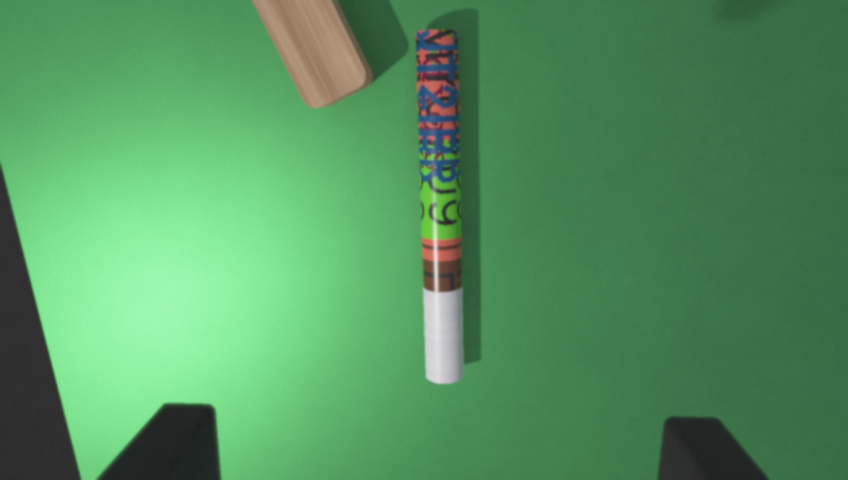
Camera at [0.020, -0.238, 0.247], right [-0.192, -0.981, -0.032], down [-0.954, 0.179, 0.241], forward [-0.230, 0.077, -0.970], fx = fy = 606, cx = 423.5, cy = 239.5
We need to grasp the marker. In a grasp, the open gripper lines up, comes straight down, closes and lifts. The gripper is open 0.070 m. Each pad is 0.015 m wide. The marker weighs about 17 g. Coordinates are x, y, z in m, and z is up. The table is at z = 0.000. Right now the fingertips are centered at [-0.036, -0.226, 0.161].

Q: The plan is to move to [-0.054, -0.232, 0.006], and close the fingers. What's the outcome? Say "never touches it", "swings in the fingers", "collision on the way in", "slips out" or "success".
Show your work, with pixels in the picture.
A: Open fingertips: [378, 271] and [547, 275]
Their height above the table: 0.006 m
Way in: clear.
The fingers overlap it by 0.010 m from their tips.
Width at the pads: 0.017 m
Once gripped, the pads press on it head-on.
Weight: about 17 g
Center of mass: [441, 215], 0.027 m horizontally from the middle of where it's gripped
The pads can hold that.
Answer: success

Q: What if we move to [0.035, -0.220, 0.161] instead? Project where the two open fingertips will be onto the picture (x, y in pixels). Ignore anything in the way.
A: [33, 4] and [552, 8]
